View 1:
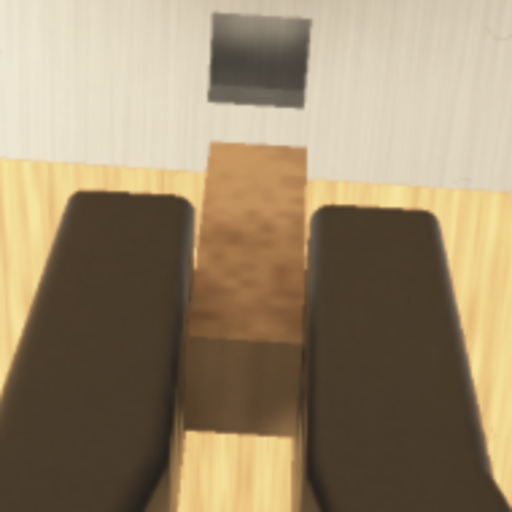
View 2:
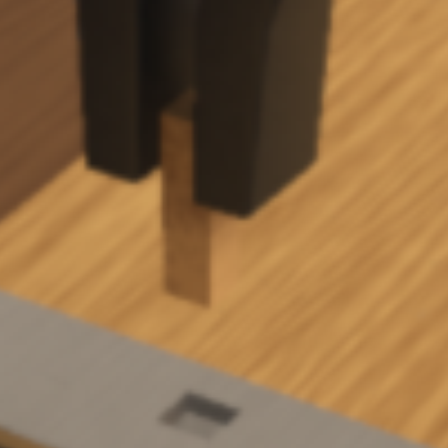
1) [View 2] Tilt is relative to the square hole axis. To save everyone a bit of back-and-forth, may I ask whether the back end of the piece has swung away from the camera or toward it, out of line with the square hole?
Toward
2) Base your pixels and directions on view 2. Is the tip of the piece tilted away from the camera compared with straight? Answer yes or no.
yes
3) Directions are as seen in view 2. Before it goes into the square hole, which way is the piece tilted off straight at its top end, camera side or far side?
Camera side
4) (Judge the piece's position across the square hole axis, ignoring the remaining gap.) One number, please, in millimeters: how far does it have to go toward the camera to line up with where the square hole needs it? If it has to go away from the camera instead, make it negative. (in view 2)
+1 mm
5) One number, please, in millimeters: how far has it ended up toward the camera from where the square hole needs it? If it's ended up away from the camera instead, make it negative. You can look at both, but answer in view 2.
-1 mm
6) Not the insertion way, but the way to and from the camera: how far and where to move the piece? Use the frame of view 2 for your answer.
1 mm closer to the camera
